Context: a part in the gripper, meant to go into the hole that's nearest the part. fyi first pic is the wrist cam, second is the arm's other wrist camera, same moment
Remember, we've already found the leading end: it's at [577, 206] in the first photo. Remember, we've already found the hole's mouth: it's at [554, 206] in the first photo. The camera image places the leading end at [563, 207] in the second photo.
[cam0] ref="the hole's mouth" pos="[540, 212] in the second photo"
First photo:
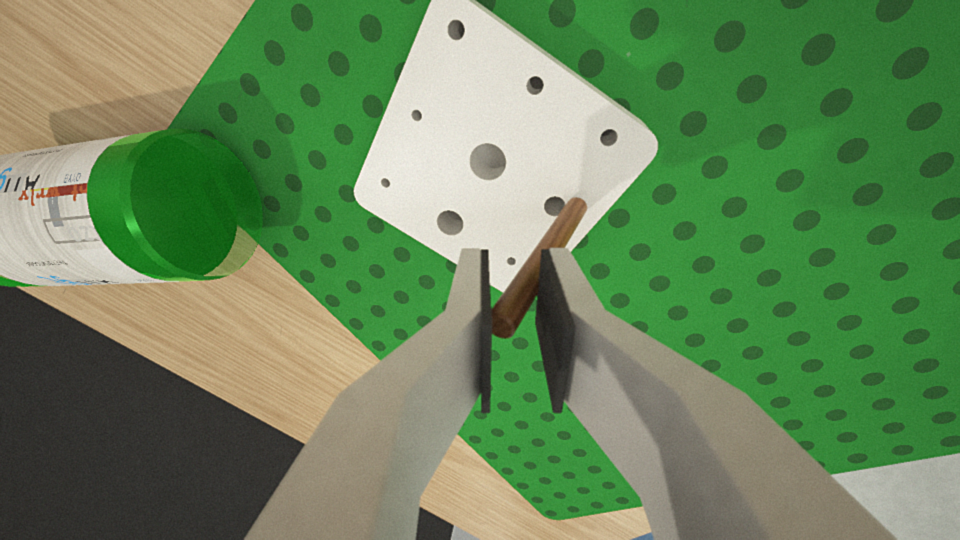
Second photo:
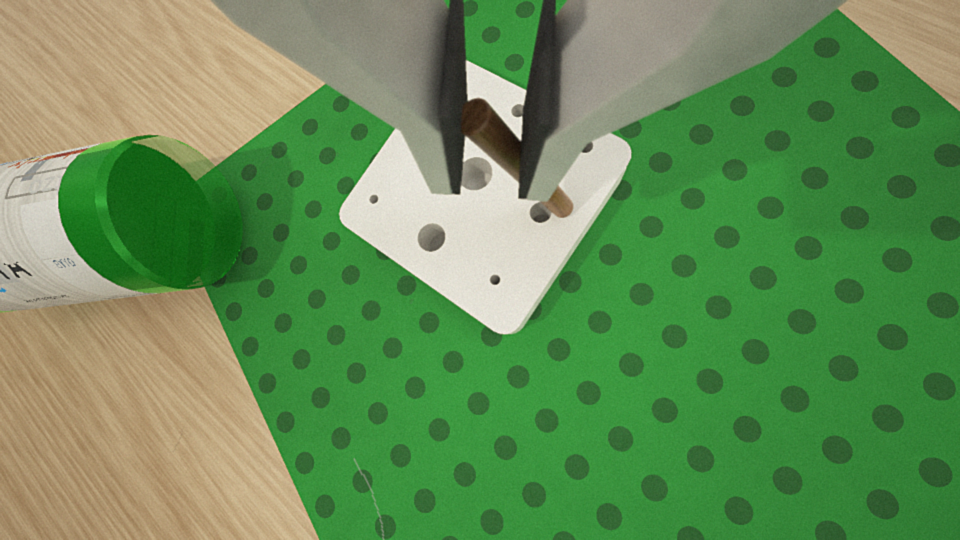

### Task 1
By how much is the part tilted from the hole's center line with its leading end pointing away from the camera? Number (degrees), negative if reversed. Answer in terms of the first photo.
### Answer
-1
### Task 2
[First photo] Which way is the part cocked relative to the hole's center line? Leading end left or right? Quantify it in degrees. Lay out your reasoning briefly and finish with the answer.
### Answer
Leading end at [577, 206]
50 mm back along its center line: [530, 278]
If it were straight, that would be at [581, 279]
The difference has a component of 51.8 px left
At about 3.76 px/mm, that's 51.8 / 3.76 = 13.8 mm
Its back end leans asin(13.8 / 50) = 16° that way, so its leading end points right
=> right, 16°
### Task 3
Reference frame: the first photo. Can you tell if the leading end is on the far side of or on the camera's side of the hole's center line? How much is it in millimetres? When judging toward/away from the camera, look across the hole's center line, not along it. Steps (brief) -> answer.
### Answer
The first photo: leading end at [577, 206], hole at [554, 206]
The second photo: leading end at [563, 207], hole at [540, 212]
Let g be the gap along the axis, d the offset away from the first photo's camera, and s the offset to the right in the first photo
s ≈ 8.2 mm
In the first photo it looks -0.2 mm out along the axis: 0.38 g + 0.92 d - 0.07 s = -0.2
In the second photo it looks 0.6 mm out along the axis: 0.31 g - 0.95 d - 0.02 s = 0.6
Solving: g = 1.6 mm, d = -0.3 mm
=> camera's side, 0.3 mm
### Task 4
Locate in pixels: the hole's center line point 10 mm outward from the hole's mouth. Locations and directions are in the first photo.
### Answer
[554, 217]
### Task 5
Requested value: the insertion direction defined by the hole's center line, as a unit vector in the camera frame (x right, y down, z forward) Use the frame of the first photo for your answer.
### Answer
[0.19, -0.52, 0.83]
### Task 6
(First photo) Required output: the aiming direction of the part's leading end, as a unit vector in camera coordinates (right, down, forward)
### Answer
[0.44, -0.52, 0.73]
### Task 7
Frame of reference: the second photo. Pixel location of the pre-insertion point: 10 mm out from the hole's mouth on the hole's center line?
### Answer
[539, 203]
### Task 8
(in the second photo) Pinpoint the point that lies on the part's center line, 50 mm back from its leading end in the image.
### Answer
[512, 155]
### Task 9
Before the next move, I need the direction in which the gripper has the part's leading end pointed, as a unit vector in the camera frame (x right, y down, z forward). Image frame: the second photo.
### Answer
[0.45, 0.12, 0.89]
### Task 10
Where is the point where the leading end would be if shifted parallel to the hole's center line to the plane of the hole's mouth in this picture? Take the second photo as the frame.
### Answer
[563, 209]
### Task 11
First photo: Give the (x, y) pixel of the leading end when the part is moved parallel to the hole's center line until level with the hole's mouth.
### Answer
[576, 204]
